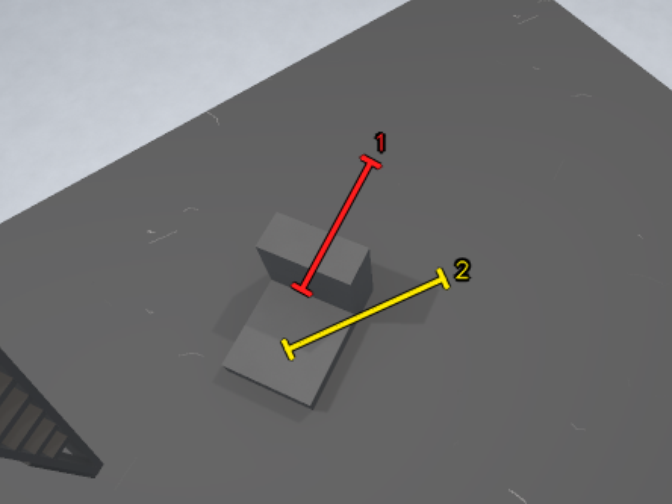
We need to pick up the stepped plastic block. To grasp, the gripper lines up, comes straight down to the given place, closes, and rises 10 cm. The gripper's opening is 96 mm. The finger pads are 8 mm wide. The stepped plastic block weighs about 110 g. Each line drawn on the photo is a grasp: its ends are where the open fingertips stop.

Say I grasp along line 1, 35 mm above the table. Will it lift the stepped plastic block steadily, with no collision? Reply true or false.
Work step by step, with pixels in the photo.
Open fingertips: (301, 289) and (370, 161)
Way in: clear.
The fingers overlap it by 21 mm from their tips.
Width at the pads: 23 mm
Once gripped, the pads press on it head-on.
Weight: about 110 g
Center of mass: (309, 295), 13 mm horizontally from the middle of where it's gripped
The pads can hold that.
Answer: true
